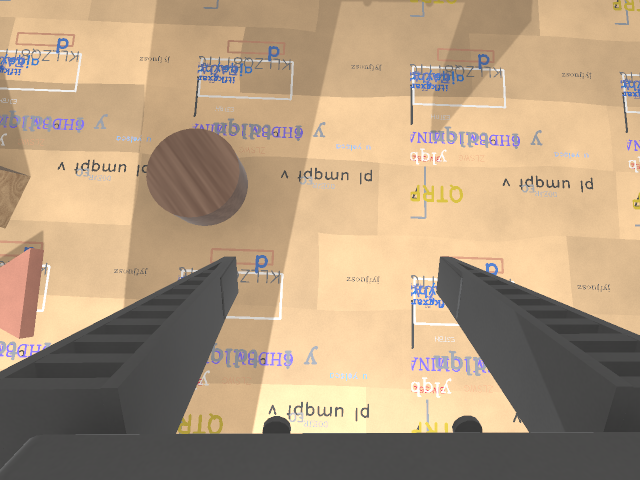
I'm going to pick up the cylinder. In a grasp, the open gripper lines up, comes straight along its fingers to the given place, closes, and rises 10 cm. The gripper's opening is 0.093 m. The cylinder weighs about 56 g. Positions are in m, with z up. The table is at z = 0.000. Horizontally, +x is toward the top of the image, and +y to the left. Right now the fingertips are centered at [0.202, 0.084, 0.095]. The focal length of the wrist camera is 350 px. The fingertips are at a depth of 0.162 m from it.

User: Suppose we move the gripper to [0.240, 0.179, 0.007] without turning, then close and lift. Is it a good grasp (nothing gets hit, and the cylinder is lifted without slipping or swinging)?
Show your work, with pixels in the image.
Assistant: Open fingertips: [134, 228] and [263, 228]
Their height above the table: 0.007 m
Way in: clear.
The fingers overlap it by 0.011 m from their tips.
They meet a corner or a slope.
That's too steep for friction to hold.
Answer: No.
